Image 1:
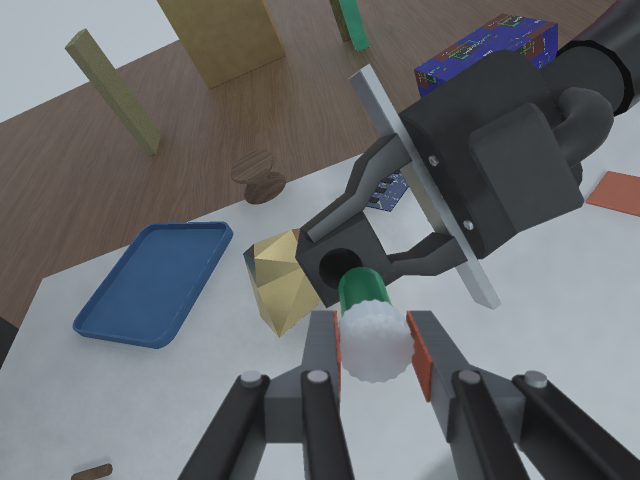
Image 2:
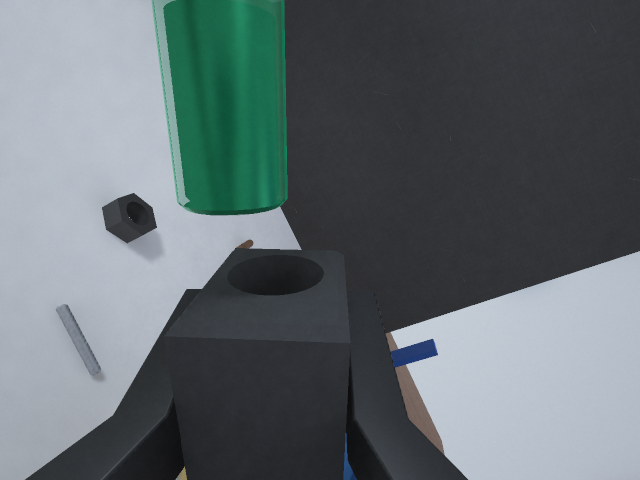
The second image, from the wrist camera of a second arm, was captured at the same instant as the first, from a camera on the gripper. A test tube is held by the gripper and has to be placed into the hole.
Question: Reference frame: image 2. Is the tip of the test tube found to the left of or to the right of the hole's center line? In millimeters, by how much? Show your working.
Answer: Tip at (234, 203), hole at (276, 272)
Gap along the axis ≈ 15.1 mm
Pushed straight in, it lands at (240, 283)
Its miss has a component of 36.6 px left
Scale that way ≈ 5.26 px/mm
Offset = 36.6 / 5.26 = 7.0 mm
So: left, 7.0 mm
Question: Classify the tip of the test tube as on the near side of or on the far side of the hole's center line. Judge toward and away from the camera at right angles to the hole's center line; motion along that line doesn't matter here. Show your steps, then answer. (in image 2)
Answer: Image 2: tip at (234, 203), hole at (276, 272)
Image 1: tip at (361, 287), hole at (340, 269)
Let g be the gap along the axis, d the offset away from image 2's camera, and s the offset to the right in image 2
s ≈ -7.0 mm
In image 2 it looks 12.1 mm out along the axis: 0.91 g + 0.41 d + 0.02 s = 12.1
In image 1 it looks 7.0 mm across the axis (right is positive): -0.82 d - 0.58 s = 7.0
Solving: g = 15.1 mm, d = -3.6 mm
So: near side
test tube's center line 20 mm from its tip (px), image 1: (366, 308)
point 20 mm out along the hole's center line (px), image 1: (343, 285)
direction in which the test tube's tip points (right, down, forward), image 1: [0.00, -0.26, 0.96]
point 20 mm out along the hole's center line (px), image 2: (273, 171)
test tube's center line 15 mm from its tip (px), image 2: (228, 109)
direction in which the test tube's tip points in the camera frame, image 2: [-0.01, 0.95, 0.33]
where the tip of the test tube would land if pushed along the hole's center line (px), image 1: (357, 274)
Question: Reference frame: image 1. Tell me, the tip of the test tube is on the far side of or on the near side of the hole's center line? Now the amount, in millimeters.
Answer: far side, 4.0 mm
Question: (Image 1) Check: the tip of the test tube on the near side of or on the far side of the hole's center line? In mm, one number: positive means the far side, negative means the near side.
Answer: 4.0
